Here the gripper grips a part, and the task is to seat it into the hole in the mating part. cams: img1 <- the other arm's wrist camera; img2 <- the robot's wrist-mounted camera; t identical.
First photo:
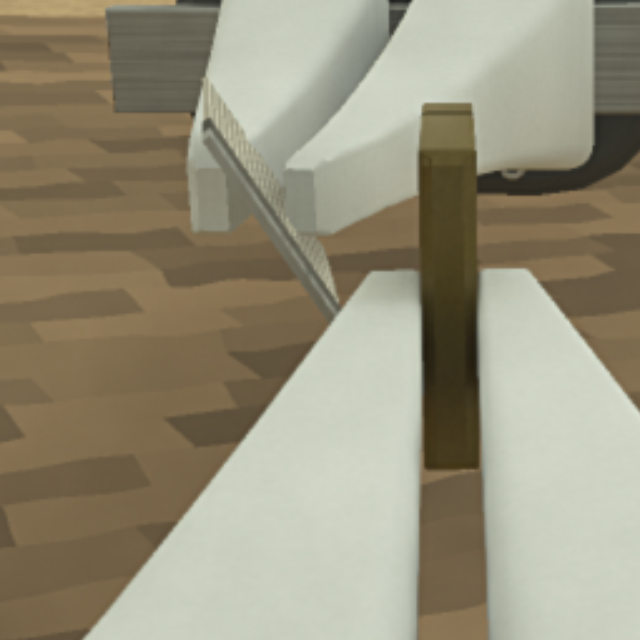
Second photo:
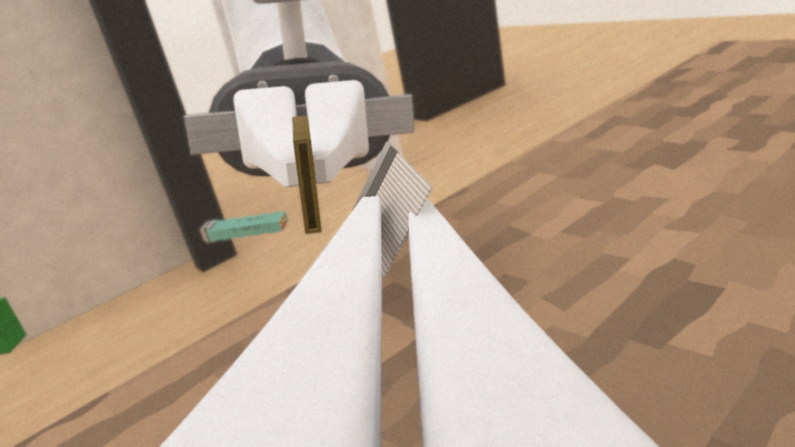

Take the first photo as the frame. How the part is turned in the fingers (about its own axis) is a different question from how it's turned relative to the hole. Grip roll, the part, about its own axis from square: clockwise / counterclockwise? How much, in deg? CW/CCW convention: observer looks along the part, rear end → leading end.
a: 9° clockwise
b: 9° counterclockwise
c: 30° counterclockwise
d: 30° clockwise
d
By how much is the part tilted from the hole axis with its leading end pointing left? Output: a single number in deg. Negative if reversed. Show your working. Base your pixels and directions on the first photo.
Leading end at (278, 242)
30 mm back along its center line: (267, 176)
If it were straight, that would be at (302, 178)
The difference has a component of 35.0 px left
At about 8.28 px/mm, that's 35.0 / 8.28 = 4.2 mm
Its rear end leans asin(4.2 / 30) = 8° that way, so its leading end points right
Answer: -8
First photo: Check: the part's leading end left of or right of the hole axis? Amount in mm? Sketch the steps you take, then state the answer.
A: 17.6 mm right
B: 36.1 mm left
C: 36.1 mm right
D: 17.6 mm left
Leading end at (278, 242), hole at (449, 249)
Gap along the axis ≈ 1.3 mm
Pushed straight in, it lands at (277, 245)
Its miss has a component of 170.2 px left
Scale that way ≈ 9.65 px/mm
Offset = 170.2 / 9.65 = 17.6 mm
Answer: D
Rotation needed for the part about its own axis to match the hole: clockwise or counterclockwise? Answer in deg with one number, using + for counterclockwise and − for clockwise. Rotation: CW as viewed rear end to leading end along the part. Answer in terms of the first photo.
31
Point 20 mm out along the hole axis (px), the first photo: (449, 203)
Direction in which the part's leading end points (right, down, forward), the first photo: [0.14, 0.33, -0.93]
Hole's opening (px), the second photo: (307, 188)
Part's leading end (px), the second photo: (368, 181)
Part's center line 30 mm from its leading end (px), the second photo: (399, 223)
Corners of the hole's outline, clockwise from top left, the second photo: (298, 144), (306, 144), (316, 228), (309, 229)
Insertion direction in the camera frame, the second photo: [-0.17, -0.44, 0.88]
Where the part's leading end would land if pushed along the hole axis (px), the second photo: (367, 179)
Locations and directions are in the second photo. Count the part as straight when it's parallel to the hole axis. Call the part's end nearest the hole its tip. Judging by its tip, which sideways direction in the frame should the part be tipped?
Right
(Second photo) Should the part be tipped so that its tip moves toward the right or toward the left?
Its tip should move toward the right.
